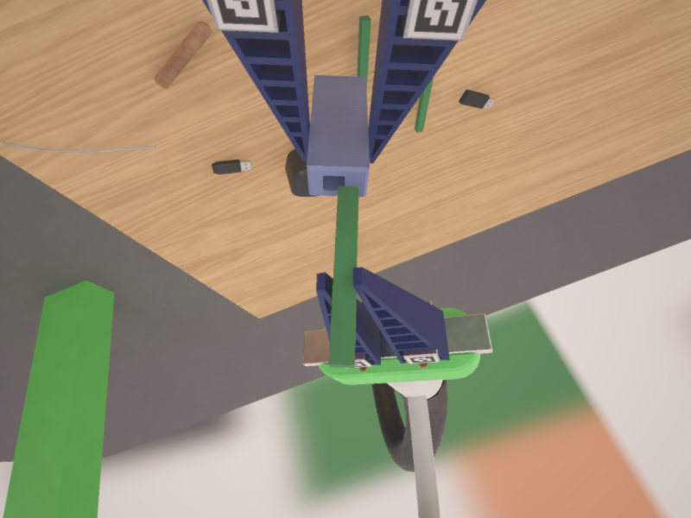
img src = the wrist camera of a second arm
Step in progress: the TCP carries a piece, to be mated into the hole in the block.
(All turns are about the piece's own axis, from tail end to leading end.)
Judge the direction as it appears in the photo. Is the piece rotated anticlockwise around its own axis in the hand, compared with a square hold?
no

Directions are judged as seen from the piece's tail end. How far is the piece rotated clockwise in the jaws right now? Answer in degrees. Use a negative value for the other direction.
18

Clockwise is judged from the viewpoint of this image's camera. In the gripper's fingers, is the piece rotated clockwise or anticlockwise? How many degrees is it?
clockwise, 18°

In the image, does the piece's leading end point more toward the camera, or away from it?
away
